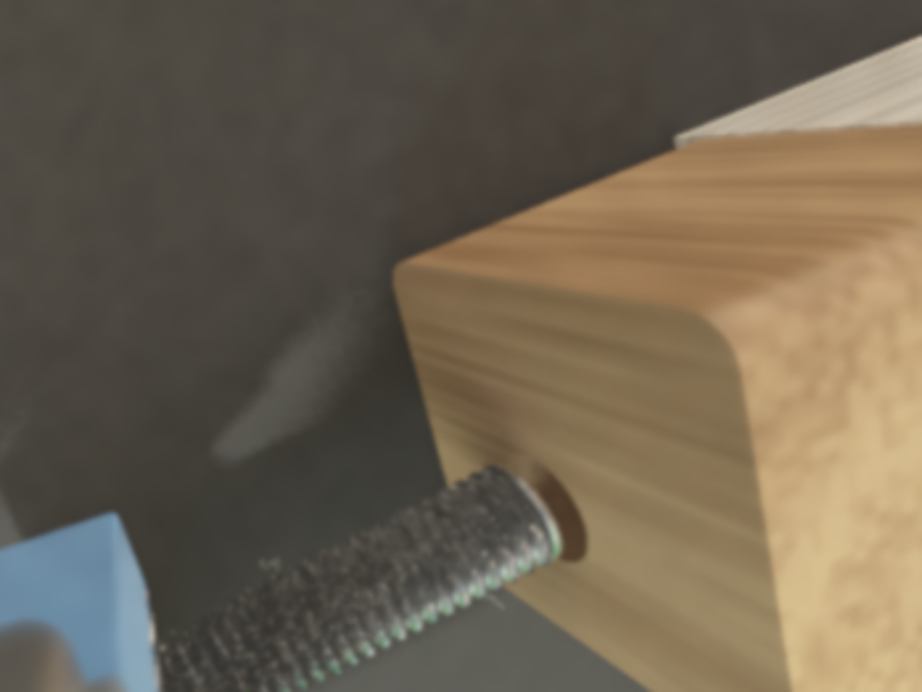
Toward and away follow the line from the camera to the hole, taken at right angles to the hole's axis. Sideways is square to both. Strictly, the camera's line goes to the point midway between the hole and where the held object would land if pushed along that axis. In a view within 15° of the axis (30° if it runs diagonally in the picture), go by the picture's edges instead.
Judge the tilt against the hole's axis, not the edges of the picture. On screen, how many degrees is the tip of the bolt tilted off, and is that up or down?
3.4°, up
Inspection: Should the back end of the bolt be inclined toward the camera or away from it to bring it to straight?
The back end should be inclined 2.0° toward the camera.
